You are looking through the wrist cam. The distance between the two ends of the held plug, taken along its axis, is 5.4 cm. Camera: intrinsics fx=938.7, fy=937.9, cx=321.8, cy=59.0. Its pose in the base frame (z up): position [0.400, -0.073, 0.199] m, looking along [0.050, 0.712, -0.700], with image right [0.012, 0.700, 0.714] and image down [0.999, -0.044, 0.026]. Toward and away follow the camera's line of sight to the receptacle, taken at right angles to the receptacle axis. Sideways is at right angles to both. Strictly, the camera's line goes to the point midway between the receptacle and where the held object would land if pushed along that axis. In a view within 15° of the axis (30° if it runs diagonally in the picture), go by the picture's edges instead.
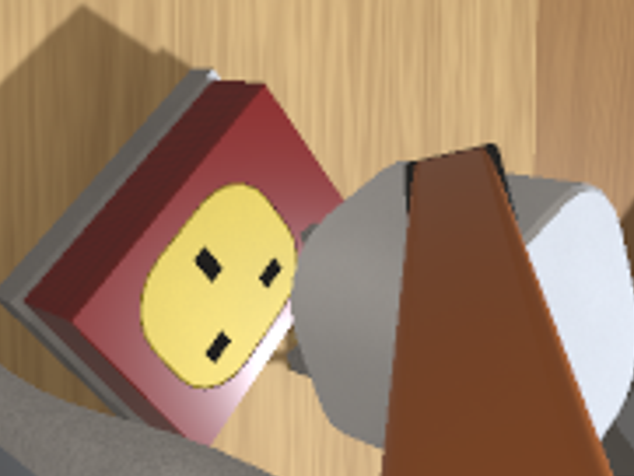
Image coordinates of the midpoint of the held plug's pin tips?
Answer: (321, 277)
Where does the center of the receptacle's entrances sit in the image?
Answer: (224, 284)
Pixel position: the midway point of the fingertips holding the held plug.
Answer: (490, 303)
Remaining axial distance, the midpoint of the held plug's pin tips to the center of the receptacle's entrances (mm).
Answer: 42 mm
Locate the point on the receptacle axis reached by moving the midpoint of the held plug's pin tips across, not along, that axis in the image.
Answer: (358, 324)
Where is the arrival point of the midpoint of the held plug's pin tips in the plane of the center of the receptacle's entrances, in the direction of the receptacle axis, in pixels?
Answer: (188, 242)
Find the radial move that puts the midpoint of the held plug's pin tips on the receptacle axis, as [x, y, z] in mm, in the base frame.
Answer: [12.0, 10.4, 0.0]
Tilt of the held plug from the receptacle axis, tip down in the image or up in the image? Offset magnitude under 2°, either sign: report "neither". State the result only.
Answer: neither
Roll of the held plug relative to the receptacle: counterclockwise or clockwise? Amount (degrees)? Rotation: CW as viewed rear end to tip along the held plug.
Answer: 17° clockwise
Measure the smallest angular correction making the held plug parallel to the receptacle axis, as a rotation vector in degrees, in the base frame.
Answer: [0, 0, 0]
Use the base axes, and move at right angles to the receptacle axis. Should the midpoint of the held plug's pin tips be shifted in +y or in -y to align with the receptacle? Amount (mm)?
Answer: 10 mm +y
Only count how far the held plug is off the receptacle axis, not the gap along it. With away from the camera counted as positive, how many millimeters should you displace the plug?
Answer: 14 mm
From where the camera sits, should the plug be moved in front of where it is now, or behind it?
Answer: behind
